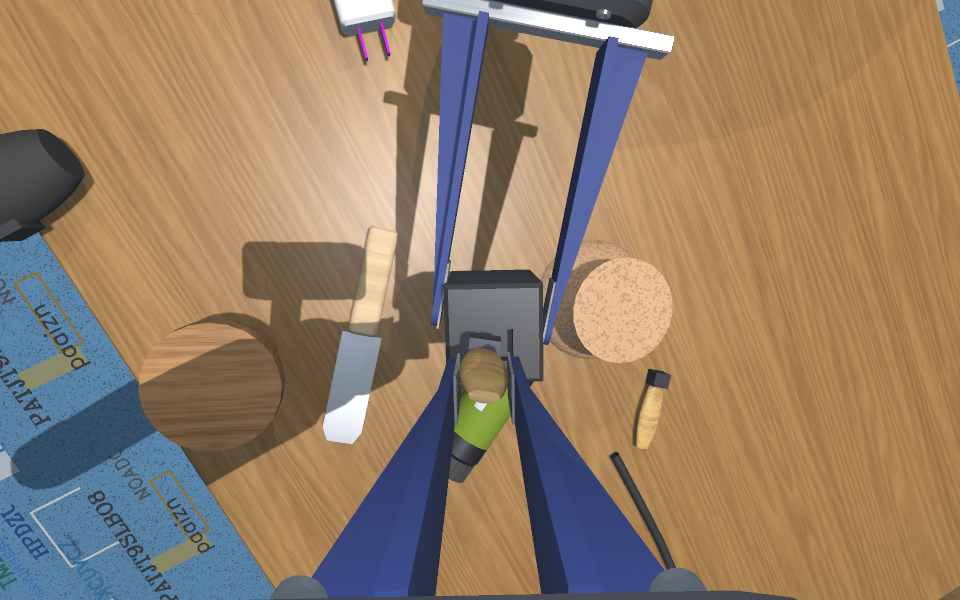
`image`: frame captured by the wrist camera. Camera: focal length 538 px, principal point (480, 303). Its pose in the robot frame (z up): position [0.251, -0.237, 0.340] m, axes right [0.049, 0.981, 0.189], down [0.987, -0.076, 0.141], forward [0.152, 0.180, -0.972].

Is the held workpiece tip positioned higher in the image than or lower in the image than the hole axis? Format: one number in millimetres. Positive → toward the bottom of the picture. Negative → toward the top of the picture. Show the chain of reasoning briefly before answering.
Tip at (483, 348), hole at (496, 345)
Gap along the axis ≈ 3.6 mm
Pushed straight in, it lands at (483, 346)
Its miss has a component of 0.7 px toward the bottom of the picture
Scale that way ≈ 2.63 px/mm
Offset = 0.7 / 2.63 = 0.3 mm
Final answer: 0.3
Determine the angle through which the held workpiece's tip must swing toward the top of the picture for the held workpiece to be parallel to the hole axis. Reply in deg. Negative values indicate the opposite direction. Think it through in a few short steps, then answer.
Tip at (483, 348)
50 mm back along its center line: (484, 391)
If it were straight, that would be at (484, 391)
The difference has a component of 0.0 px toward the top of the picture
At about 3.53 px/mm, that's 0.0 / 3.53 = 0.0 mm
Its tail end leans asin(0.0 / 50) = 0° that way
Final answer: 0
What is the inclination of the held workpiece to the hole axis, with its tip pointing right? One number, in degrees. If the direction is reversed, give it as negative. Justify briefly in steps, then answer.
Tip at (483, 348)
50 mm back along its center line: (484, 391)
If it were straight, that would be at (484, 391)
The difference has a component of 0.0 px left
At about 3.67 px/mm, that's 0.0 / 3.67 = 0.0 mm
Its tail end leans asin(0.0 / 50) = 0° that way
Final answer: 0
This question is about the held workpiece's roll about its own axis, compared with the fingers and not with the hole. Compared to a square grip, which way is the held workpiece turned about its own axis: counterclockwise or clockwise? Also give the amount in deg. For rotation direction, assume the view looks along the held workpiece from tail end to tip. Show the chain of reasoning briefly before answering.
Across its tip, its midline runs from (469, 346) to (497, 350)
Square in the fingers, that would run from (468, 348) to (497, 348)
So it's rolled about 10° clockwise
Final answer: Clockwise, 10°
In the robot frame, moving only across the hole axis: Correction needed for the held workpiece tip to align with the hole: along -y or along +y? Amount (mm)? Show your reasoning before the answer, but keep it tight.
Move right ≈ 5.1 mm, along [0.05, 0.98, 0.19]
Move toward the bottom of the picture ≈ -0.3 mm, along [1.00, -0.05, -0.01]
y: 5.1 × 0.98 + -0.3 × -0.05 = 5.0 mm
Final answer: +y, 5.0 mm
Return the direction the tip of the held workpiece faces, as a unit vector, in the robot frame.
[0.00, 0.19, -0.98]
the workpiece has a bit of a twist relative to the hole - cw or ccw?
cw
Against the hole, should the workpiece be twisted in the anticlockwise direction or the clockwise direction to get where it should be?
anticlockwise
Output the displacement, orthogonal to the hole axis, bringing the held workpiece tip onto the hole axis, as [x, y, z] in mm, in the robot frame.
[0.0, 5.0, 1.0]
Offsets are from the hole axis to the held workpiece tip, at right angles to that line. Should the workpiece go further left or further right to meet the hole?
right
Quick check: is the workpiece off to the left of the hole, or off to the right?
It's off to the left.
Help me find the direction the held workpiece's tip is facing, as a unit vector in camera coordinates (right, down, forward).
[0.00, -0.15, 0.99]
